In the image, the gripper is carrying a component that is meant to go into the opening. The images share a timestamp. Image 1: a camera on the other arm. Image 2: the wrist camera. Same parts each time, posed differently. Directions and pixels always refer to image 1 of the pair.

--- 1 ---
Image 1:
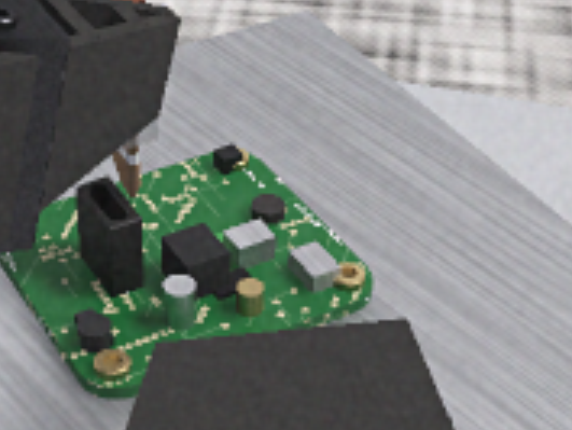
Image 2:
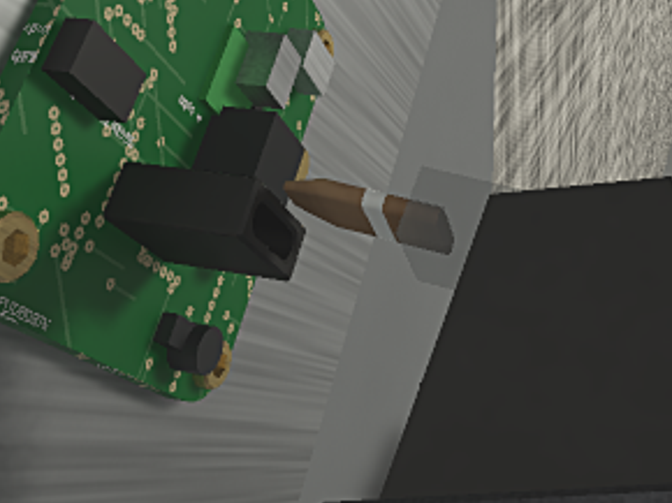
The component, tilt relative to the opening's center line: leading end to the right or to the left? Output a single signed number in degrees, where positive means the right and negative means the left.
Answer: 3

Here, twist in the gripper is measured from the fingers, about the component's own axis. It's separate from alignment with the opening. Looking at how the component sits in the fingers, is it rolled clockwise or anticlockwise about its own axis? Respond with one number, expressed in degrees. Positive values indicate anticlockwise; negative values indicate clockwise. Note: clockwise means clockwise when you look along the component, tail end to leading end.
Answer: -3

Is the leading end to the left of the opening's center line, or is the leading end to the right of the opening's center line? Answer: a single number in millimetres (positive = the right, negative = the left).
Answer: 3.8

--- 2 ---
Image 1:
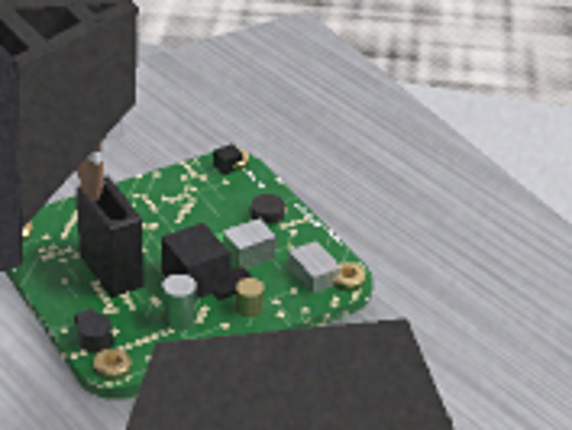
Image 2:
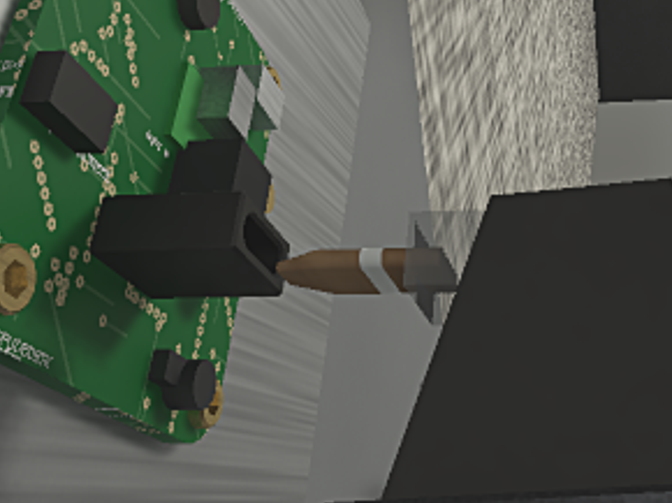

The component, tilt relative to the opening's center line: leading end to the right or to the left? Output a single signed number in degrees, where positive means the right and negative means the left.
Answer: 0

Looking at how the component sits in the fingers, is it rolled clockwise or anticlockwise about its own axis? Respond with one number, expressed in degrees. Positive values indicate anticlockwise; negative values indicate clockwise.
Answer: -1

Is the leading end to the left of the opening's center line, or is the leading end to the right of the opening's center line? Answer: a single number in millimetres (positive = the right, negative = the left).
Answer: -3.2

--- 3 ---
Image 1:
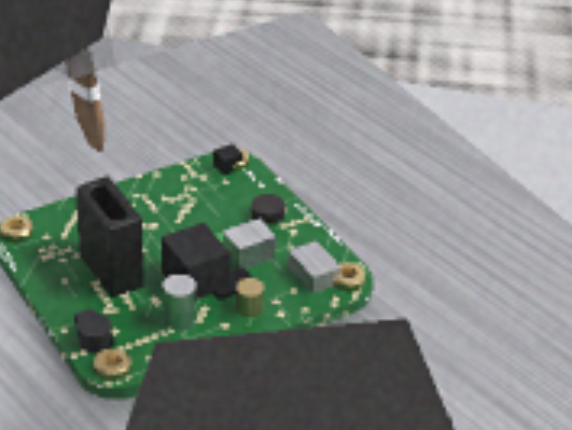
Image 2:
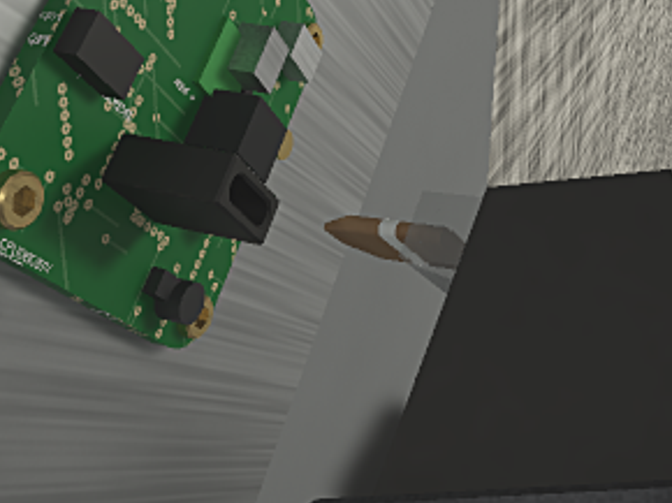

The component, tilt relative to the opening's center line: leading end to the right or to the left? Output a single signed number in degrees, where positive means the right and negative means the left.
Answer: 8

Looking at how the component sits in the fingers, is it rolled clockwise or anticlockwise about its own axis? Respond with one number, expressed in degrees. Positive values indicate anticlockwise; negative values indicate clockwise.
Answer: 0

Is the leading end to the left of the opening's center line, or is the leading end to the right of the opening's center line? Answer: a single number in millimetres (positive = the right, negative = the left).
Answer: -1.6
